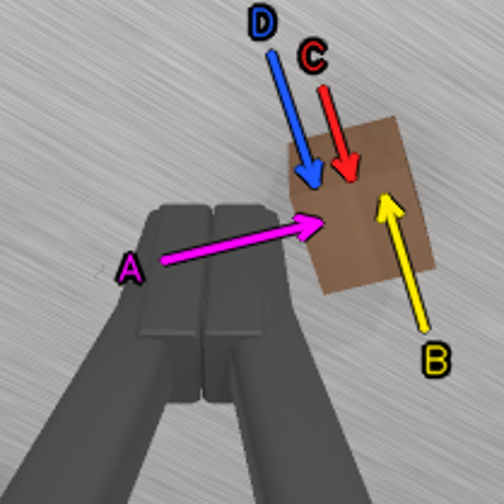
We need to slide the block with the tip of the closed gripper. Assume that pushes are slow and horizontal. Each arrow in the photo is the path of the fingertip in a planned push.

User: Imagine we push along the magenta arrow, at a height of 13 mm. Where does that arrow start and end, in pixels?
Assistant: From (164, 260) to (318, 223)

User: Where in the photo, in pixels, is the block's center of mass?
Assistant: (359, 203)

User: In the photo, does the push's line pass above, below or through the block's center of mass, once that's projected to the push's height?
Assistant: Through it

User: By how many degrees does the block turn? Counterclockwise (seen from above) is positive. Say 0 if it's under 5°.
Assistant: 0
